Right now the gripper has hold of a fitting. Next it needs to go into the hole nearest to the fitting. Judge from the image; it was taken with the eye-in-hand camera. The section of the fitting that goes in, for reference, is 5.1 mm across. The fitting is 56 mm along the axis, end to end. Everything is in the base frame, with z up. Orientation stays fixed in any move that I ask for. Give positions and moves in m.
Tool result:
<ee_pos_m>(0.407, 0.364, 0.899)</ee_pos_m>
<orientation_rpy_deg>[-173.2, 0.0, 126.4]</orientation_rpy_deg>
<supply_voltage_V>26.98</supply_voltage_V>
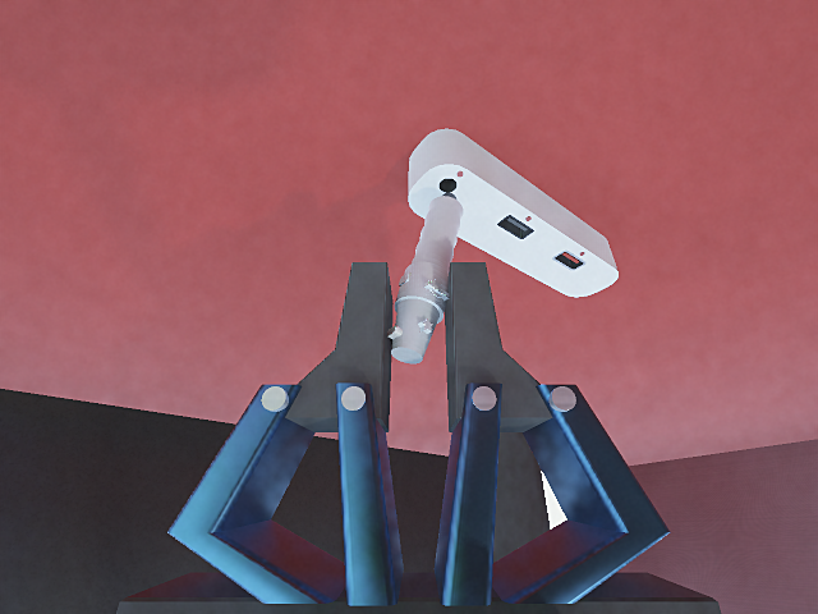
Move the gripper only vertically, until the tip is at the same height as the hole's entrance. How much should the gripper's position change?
(0.000, 0.000, -0.004)

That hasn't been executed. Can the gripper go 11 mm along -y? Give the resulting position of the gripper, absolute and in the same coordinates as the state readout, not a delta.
(0.407, 0.353, 0.899)
